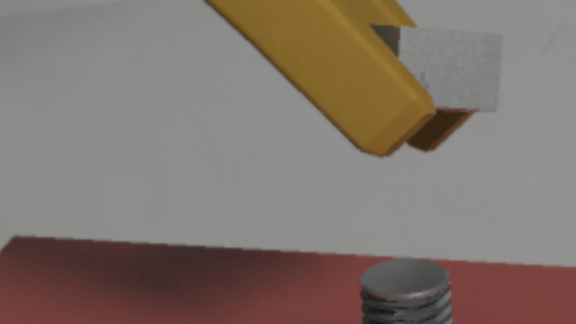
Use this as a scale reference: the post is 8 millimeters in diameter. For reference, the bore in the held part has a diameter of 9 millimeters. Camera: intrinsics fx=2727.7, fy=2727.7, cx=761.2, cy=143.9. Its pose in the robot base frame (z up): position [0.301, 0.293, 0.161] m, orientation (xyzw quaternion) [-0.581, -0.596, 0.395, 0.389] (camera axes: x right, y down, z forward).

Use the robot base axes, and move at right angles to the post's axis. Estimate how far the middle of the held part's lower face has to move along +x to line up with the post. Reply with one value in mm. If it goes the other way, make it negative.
+5.7
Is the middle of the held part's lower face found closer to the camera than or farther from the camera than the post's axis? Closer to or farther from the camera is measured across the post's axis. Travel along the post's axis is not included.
farther
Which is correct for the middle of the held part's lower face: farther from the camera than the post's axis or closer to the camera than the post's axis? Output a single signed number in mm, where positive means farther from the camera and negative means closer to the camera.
+5.5
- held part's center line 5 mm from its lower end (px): (419, 49)
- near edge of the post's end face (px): (405, 295)
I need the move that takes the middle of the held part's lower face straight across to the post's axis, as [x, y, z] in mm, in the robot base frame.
[5.7, -0.8, 0.0]
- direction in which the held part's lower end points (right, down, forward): [-0.07, 1.00, 0.03]
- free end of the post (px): (404, 276)
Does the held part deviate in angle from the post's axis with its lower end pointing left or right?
left
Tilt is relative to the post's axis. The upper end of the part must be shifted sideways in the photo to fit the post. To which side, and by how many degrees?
Left, 7°
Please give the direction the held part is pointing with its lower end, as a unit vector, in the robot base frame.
[0.36, -0.06, -0.93]
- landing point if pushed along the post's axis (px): (422, 248)
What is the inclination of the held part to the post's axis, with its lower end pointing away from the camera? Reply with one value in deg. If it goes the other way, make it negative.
-20
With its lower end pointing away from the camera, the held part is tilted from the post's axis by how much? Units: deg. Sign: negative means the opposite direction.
-20
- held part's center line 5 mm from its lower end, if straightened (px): (413, 52)
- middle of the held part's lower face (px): (415, 107)
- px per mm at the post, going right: 11.7
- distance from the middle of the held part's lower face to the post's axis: 5.8 mm
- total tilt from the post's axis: 21°
